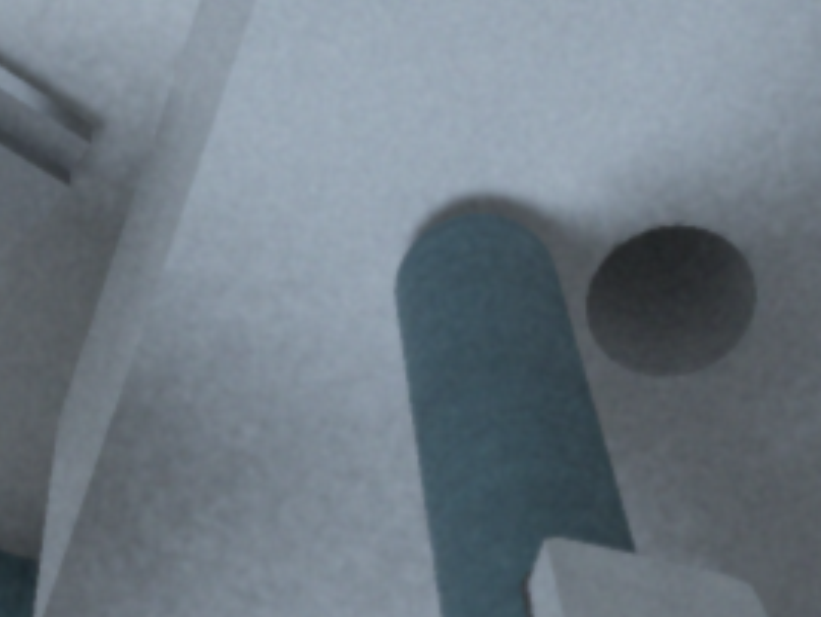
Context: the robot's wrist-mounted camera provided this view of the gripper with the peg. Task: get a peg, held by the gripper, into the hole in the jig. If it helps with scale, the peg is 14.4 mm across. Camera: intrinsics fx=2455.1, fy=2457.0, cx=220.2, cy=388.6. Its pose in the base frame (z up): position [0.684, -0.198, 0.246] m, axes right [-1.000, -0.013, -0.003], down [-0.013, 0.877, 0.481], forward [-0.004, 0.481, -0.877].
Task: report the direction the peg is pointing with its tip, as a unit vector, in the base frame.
[0.00, 0.02, -1.00]

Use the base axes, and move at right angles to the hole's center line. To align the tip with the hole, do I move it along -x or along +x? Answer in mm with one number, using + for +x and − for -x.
-18.7

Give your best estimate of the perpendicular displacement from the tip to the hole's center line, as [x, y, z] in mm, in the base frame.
[-18.7, 4.5, 0.0]

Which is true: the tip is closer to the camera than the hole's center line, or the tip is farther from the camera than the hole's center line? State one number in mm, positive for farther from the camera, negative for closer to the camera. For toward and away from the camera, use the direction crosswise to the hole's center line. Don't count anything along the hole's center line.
-10.2

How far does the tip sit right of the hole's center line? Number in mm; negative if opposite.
-16.3

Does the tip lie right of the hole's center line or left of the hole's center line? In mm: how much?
16.3 mm left

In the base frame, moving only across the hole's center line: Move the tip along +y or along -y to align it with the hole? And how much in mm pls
4.5 mm +y

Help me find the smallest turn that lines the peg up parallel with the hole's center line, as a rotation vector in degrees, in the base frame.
[-1, 0, 0]
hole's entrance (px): (672, 306)
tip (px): (475, 288)
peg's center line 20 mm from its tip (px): (498, 395)
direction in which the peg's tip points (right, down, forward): [0.00, -0.47, 0.88]
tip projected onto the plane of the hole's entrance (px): (470, 259)
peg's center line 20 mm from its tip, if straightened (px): (497, 398)
